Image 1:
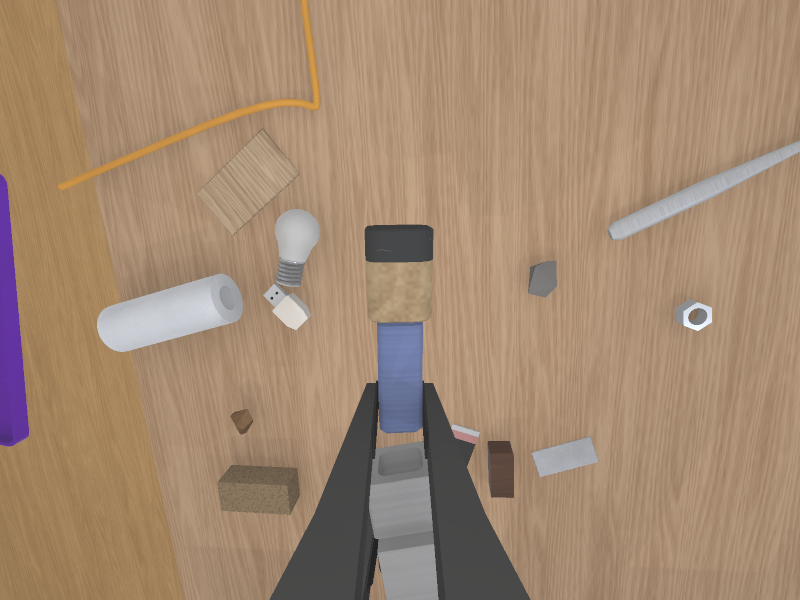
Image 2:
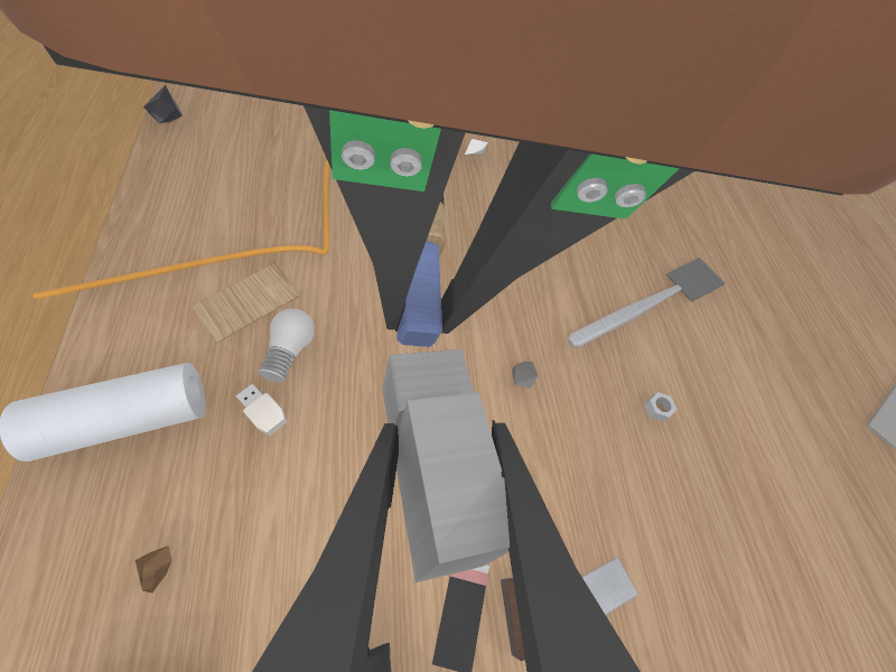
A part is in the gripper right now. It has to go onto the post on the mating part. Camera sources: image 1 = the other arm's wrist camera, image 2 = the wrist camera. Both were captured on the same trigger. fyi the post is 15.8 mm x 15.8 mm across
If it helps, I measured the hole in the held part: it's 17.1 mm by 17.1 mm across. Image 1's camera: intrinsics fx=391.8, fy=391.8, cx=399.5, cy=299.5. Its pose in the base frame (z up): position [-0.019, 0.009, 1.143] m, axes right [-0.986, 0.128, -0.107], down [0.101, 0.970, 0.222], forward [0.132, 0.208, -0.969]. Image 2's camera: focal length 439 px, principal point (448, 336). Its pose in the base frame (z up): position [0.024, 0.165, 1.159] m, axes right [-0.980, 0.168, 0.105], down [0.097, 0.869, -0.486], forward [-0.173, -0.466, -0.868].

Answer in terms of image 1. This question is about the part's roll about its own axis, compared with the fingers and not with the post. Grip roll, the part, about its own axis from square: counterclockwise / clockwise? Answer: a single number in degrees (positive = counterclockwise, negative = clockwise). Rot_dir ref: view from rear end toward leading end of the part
-12
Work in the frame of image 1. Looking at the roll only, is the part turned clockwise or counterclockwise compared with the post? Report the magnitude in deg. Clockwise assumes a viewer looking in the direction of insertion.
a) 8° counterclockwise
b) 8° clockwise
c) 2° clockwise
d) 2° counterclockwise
d
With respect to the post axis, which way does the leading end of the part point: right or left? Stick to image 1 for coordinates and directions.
Left
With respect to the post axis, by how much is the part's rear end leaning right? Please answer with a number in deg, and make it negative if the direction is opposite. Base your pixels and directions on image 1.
9
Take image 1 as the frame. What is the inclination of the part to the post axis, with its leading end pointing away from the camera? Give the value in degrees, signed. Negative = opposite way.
8
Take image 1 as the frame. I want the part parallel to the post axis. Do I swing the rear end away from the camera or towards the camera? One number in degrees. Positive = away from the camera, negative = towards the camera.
8
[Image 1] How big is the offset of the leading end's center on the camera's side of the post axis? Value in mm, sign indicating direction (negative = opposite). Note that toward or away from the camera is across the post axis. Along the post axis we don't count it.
2.7
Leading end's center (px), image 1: (400, 460)
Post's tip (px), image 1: (400, 423)
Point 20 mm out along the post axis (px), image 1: (400, 469)
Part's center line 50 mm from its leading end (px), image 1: (421, 577)
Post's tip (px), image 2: (419, 339)
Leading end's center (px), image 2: (420, 370)
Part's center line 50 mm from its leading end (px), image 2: (452, 511)
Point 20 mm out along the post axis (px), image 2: (420, 388)
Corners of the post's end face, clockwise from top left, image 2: (407, 331), (437, 333), (430, 347), (401, 344)
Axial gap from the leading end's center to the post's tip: 14.3 mm
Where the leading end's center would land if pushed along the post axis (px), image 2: (420, 336)
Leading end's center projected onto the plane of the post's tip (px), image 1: (400, 427)
